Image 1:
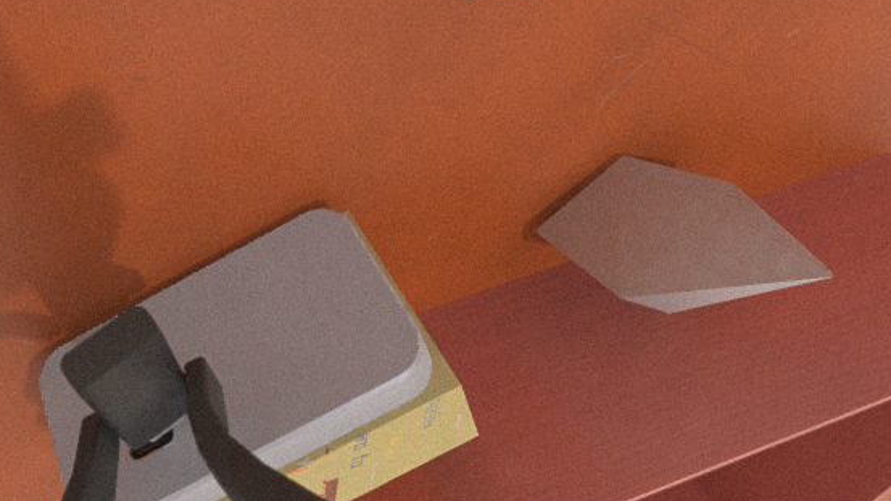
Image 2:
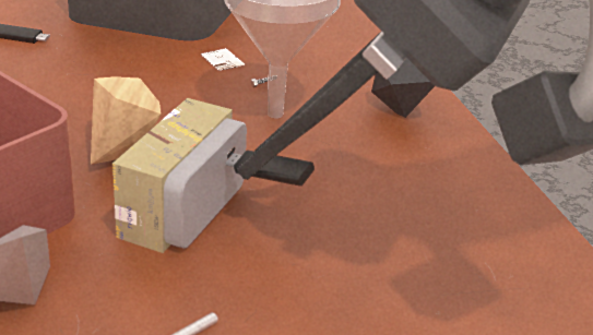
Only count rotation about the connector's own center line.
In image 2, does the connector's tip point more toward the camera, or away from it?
away

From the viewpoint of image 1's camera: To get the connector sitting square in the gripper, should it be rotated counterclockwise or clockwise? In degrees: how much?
clockwise, 12°

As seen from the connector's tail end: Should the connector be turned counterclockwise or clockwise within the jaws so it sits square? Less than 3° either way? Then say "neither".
clockwise

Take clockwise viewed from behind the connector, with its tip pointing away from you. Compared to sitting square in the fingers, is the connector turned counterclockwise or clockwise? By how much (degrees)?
counterclockwise, 12°

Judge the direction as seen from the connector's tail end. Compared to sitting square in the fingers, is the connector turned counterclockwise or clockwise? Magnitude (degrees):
counterclockwise, 12°
